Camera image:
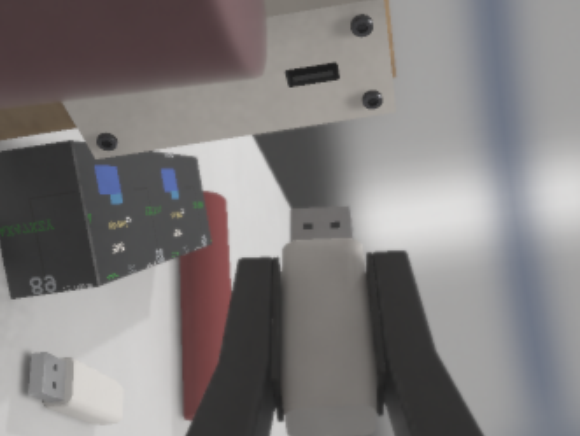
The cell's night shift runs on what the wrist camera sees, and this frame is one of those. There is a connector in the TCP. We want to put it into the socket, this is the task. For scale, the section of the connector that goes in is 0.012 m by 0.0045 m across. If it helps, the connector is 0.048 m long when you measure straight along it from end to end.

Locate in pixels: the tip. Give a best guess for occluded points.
(320, 215)
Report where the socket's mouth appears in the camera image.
(312, 75)
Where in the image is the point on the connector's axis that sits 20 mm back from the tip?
(324, 287)
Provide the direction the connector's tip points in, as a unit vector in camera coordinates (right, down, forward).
[-0.06, -0.70, 0.71]
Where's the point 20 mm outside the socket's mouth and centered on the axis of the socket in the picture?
(316, 131)
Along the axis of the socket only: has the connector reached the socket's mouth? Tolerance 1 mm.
No
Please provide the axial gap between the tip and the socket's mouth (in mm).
41.8 mm
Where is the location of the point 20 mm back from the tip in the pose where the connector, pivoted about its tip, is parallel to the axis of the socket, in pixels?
(326, 295)
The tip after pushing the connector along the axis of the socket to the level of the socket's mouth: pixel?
(312, 86)
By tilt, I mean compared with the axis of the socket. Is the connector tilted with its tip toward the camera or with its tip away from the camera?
It's tilted 7° with its tip away from the camera.
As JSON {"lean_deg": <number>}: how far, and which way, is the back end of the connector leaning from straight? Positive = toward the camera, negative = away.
{"lean_deg": 7}
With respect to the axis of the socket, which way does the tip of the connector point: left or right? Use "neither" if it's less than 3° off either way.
neither
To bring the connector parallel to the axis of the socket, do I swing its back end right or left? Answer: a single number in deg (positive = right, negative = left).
1
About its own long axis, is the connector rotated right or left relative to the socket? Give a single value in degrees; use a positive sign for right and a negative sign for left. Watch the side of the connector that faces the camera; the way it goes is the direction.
8
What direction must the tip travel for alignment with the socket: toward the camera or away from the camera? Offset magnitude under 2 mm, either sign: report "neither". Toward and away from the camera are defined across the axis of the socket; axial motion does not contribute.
Toward
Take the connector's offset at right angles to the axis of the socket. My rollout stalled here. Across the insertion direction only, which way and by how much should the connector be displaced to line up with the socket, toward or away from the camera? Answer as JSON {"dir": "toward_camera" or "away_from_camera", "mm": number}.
{"dir": "toward_camera", "mm": 3.2}
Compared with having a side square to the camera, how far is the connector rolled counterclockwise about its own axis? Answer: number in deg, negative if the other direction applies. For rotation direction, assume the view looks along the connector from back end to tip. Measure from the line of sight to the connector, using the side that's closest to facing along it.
0
